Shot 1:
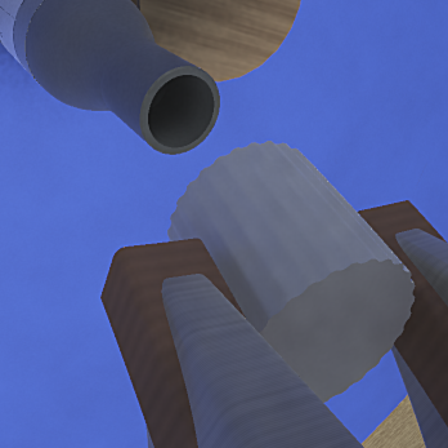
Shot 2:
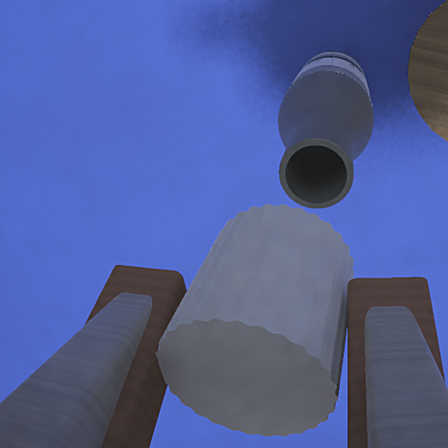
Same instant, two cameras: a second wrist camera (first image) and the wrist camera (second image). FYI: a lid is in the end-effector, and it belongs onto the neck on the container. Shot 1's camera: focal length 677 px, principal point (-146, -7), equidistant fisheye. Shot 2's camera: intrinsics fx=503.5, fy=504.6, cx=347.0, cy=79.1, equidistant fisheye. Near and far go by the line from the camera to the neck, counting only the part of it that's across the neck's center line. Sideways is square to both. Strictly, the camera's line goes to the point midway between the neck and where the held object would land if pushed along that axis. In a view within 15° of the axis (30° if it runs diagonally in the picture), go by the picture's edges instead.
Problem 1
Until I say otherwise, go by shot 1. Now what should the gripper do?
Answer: Swing the lid's back end 8.8° toward the top of the picture, pivoting on its leading end. Shift the lid 0.62 cm toward the top of the picture. Then slide it straight on.
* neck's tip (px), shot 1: (181, 111)
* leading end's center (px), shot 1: (244, 215)
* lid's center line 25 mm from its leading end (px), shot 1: (328, 342)
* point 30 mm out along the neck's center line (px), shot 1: (278, 182)
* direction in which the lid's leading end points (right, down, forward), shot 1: [0.08, -0.28, 0.96]
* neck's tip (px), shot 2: (316, 174)
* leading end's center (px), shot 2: (283, 264)
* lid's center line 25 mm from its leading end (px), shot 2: (244, 383)
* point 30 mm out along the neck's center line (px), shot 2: (304, 240)
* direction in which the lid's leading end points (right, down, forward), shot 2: [0.08, -0.28, 0.96]
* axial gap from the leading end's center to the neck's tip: 2.86 cm
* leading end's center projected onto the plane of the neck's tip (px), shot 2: (299, 197)
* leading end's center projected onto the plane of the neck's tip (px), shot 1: (159, 141)
